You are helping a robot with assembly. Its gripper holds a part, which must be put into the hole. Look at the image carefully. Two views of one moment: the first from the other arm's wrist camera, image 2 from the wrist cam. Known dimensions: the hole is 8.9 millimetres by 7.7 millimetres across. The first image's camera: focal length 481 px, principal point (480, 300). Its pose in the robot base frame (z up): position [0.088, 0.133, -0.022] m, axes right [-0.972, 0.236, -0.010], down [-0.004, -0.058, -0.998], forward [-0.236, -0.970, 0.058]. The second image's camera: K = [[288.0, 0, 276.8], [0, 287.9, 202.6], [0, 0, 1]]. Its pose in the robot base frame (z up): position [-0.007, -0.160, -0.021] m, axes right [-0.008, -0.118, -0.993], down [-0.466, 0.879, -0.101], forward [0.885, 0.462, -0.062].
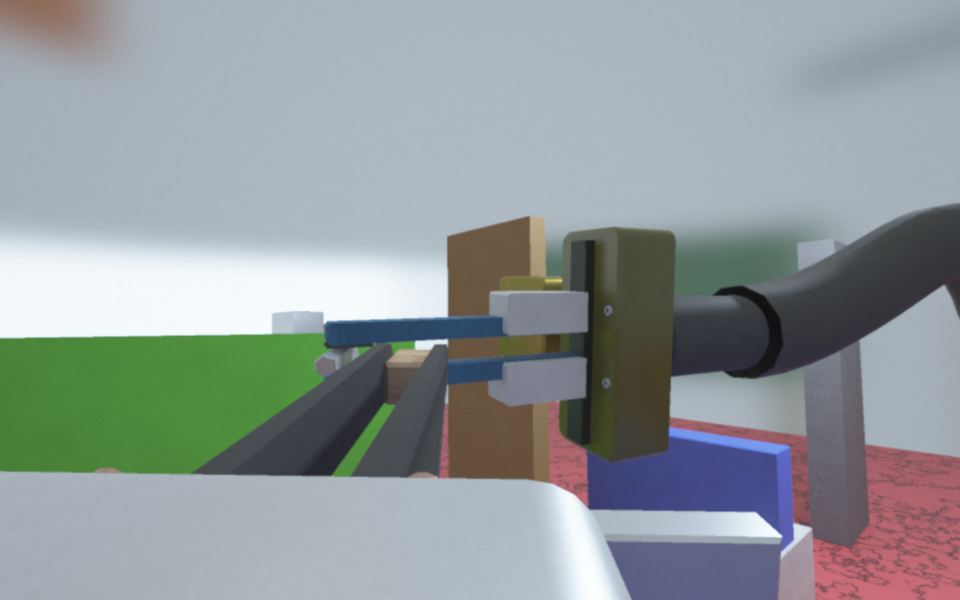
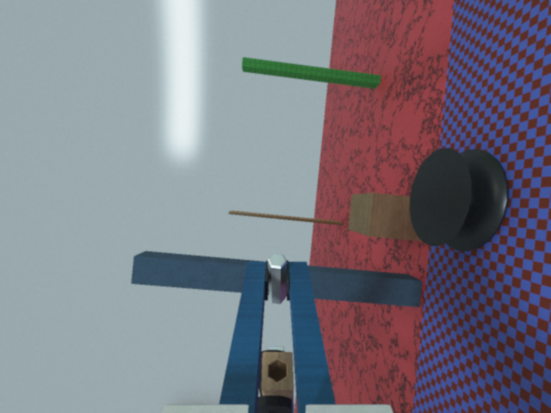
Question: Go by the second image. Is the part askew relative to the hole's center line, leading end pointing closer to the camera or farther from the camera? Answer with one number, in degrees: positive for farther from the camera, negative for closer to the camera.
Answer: 0
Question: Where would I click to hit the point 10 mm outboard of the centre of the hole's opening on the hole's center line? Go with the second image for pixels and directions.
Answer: (277, 361)
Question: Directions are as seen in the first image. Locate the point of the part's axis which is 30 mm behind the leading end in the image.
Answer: (348, 352)
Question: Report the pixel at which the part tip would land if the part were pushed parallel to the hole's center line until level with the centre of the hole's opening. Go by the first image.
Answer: (324, 366)
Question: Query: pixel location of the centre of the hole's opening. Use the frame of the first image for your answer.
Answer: (418, 368)
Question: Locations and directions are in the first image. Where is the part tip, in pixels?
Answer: (324, 366)
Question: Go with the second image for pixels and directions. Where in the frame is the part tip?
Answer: (277, 297)
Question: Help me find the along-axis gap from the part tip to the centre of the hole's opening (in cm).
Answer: 0.06 cm
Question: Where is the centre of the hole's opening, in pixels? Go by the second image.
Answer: (277, 370)
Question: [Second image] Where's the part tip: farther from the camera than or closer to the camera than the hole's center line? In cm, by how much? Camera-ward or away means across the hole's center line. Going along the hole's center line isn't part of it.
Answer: Farther, 3.37 cm
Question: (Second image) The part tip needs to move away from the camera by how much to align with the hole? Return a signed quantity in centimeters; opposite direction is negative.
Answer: -3.37
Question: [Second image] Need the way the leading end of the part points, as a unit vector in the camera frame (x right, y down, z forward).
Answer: [0.00, 0.74, 0.67]
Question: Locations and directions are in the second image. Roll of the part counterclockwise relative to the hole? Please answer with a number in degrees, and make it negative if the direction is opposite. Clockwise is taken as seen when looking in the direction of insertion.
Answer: +21
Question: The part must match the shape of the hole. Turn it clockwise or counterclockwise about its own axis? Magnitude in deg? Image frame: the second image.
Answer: Clockwise, 21°
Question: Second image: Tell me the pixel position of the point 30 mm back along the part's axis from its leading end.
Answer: (277, 262)
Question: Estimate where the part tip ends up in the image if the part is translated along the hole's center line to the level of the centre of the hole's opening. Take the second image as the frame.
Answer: (277, 298)
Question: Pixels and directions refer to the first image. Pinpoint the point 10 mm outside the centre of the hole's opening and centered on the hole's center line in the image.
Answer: (422, 362)
